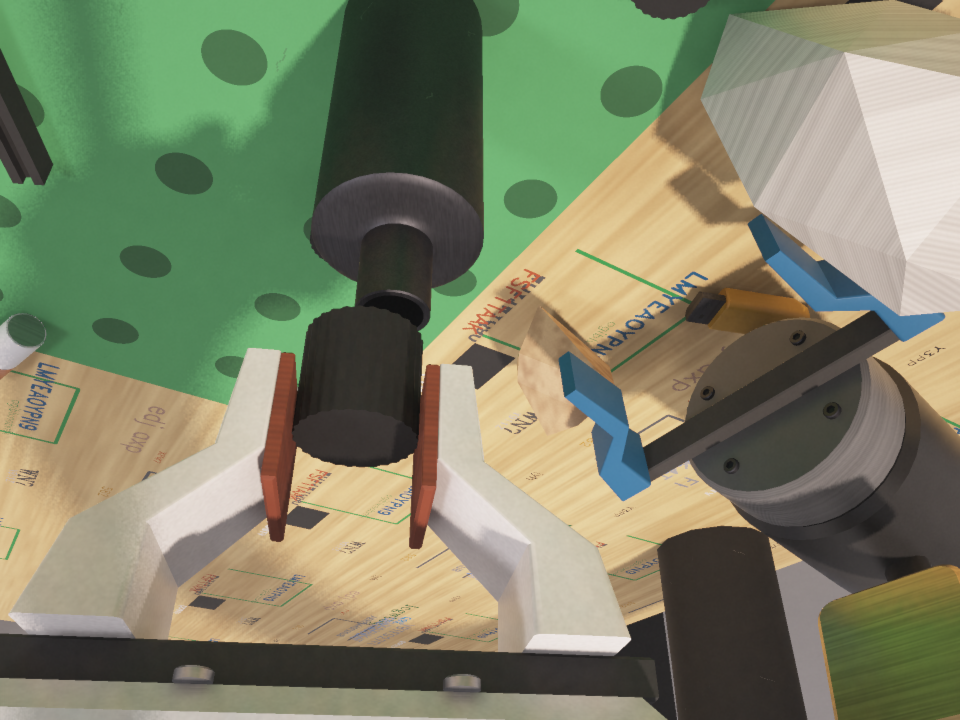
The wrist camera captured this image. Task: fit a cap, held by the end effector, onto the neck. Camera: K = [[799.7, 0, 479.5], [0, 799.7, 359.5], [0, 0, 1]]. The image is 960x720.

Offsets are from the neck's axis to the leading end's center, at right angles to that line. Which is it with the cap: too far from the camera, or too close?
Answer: Too close to the camera, 1 mm.
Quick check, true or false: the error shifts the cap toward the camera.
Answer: True
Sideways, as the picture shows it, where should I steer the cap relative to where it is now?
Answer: Further right
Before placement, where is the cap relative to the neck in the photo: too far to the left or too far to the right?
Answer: It's too far to the left.
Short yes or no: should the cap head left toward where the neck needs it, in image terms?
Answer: No
